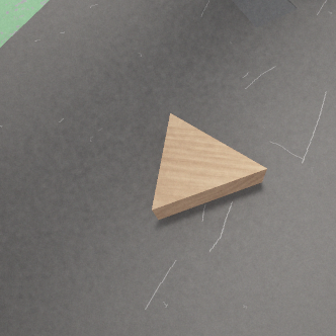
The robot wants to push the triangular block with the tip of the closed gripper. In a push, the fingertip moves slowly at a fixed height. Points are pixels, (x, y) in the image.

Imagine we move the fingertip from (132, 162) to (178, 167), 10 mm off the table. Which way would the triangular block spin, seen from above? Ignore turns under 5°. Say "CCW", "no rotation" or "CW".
no rotation
